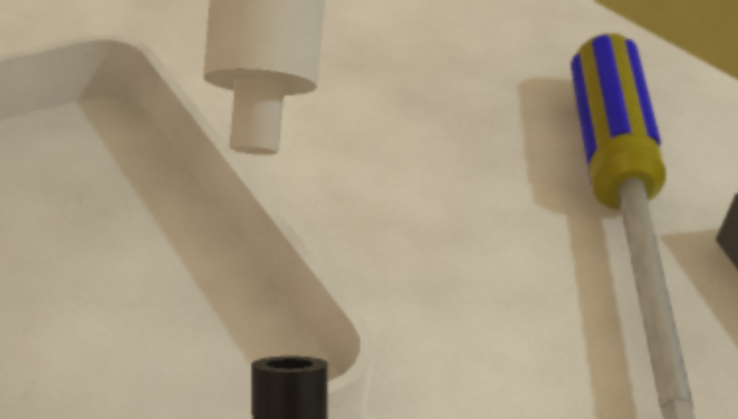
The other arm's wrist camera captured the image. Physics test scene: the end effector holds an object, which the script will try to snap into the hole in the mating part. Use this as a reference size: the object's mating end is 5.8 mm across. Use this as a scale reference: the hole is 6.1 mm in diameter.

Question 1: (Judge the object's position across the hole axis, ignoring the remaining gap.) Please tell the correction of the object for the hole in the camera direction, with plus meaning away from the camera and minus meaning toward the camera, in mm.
+6.1 mm

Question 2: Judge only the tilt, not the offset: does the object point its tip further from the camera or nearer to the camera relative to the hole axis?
nearer

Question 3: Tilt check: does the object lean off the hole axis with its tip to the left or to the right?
left

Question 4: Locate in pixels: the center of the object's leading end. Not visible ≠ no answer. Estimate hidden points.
(253, 150)

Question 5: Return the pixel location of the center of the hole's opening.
(289, 363)

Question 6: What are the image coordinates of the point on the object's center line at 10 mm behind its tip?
(261, 62)

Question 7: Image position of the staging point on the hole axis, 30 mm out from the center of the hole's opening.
(290, 120)

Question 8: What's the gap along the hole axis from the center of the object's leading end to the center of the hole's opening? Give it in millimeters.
26.7 mm

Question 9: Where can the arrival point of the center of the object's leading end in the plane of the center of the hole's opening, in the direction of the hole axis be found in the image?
(255, 374)

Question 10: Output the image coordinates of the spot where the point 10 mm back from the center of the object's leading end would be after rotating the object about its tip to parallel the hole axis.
(253, 59)
